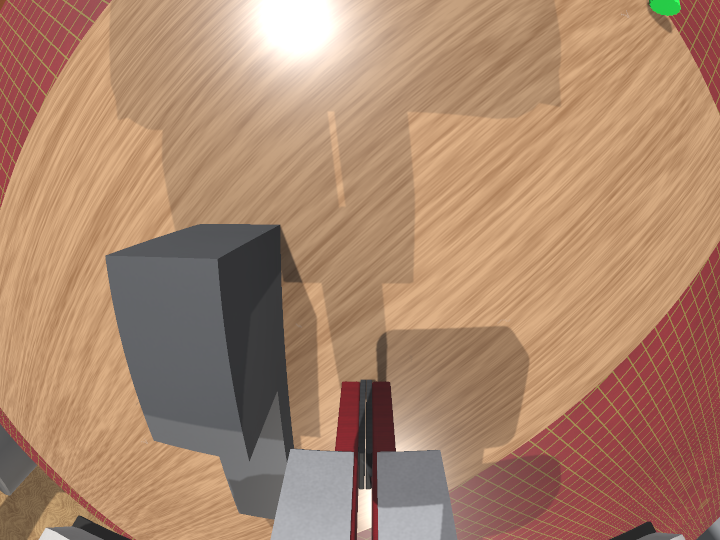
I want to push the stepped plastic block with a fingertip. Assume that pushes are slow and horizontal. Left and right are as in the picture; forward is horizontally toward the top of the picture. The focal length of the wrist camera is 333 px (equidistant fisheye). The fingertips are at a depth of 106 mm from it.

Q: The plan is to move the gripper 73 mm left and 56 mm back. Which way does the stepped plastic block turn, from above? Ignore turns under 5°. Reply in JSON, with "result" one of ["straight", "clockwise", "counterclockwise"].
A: {"result": "clockwise"}

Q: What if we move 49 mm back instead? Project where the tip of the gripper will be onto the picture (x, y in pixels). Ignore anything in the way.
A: (364, 487)
